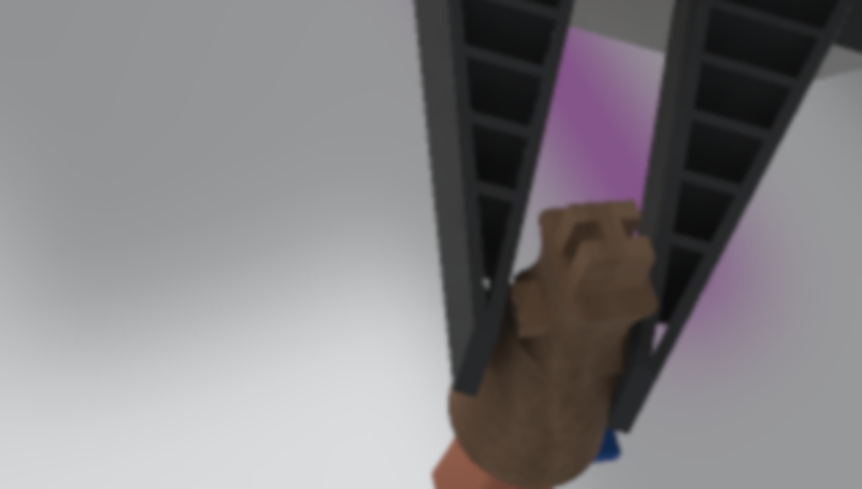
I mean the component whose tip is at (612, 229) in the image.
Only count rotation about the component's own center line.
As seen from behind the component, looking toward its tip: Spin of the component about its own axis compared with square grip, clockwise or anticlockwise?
Clockwise

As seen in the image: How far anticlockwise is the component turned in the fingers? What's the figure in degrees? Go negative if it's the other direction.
25

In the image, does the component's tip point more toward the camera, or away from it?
Toward

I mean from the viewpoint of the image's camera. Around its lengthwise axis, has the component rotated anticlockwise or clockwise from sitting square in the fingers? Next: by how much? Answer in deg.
25° anticlockwise

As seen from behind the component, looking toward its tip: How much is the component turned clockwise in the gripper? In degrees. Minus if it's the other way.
25
